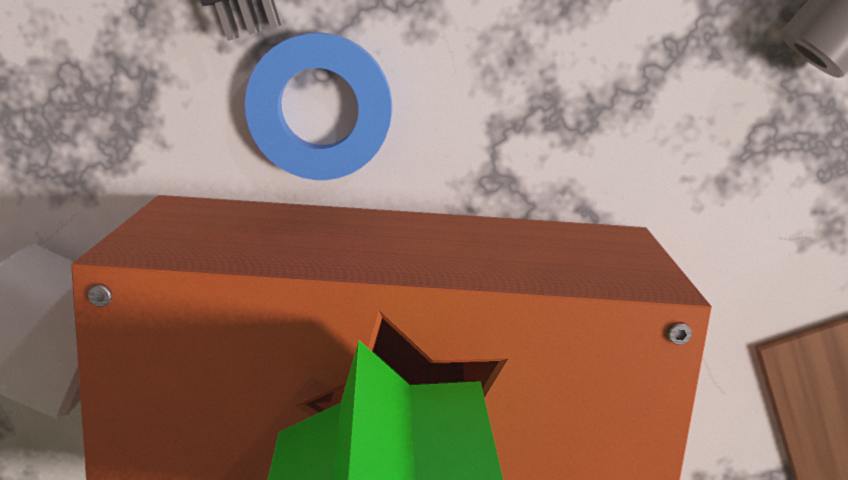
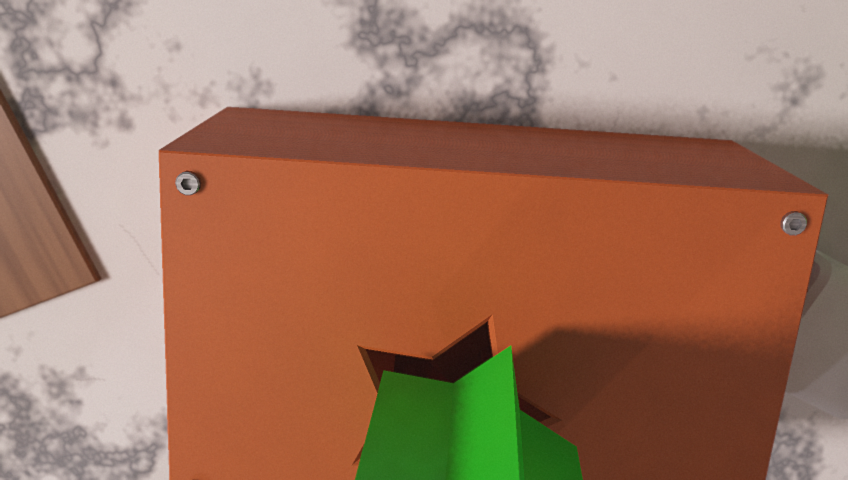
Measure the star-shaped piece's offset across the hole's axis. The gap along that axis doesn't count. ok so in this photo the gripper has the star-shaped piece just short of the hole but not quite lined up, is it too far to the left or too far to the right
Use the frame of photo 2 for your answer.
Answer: too far to the right
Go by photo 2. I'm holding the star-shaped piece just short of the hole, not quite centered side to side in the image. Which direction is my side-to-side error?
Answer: Rightward.
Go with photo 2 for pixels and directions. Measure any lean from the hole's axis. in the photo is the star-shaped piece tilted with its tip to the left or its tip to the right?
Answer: right
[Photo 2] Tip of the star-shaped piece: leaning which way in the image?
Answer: Right
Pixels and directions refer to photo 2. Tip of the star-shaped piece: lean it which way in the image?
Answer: Left
